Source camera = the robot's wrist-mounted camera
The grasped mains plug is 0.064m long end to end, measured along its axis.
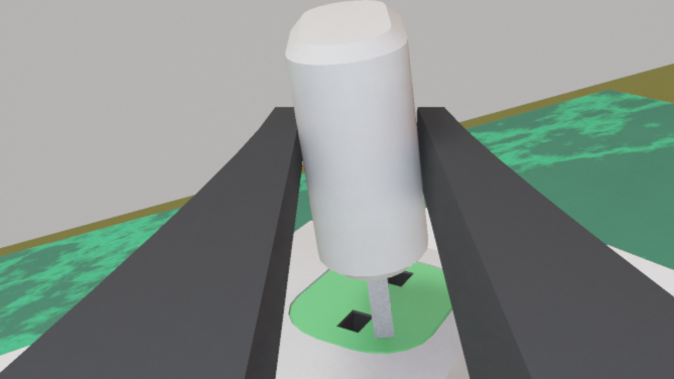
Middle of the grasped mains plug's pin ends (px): [381, 299]
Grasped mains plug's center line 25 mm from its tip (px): [367, 199]
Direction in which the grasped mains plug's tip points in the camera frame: [0.13, 0.92, 0.36]
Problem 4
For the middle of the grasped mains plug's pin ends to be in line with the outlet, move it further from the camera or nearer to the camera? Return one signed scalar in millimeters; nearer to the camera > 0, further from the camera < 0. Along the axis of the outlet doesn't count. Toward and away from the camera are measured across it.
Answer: -5.0
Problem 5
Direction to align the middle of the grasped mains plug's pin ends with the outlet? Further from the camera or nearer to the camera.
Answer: Further
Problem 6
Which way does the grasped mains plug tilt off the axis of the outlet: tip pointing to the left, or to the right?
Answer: Right
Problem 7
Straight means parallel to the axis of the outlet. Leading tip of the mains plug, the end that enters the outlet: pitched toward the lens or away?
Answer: Away
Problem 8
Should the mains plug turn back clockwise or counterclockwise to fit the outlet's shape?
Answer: clockwise
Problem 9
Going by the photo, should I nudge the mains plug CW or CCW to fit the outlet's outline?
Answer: Nudge it 29° CW.
